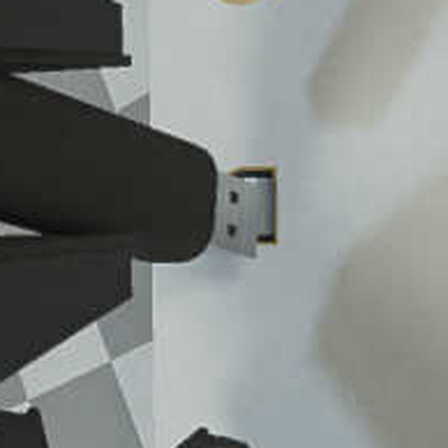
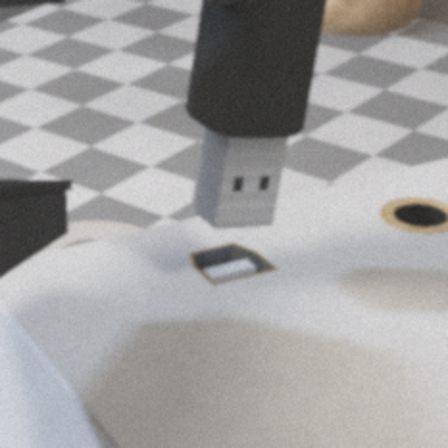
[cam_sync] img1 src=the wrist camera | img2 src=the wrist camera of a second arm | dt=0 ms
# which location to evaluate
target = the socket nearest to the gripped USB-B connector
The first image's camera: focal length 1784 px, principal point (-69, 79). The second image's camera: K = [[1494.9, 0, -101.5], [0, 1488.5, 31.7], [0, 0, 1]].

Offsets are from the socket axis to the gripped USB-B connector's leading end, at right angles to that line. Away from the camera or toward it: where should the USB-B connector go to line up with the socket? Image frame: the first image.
Away from it

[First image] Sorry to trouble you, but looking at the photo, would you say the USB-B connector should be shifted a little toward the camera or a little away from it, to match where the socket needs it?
away

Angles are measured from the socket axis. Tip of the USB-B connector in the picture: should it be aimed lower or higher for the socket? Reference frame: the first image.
higher

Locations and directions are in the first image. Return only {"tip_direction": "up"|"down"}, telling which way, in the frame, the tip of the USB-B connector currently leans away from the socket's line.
{"tip_direction": "down"}

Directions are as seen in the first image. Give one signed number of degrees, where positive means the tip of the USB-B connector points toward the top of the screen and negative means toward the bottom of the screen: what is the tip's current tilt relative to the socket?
-10.1

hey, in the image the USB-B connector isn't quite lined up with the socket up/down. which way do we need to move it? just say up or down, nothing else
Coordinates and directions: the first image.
up
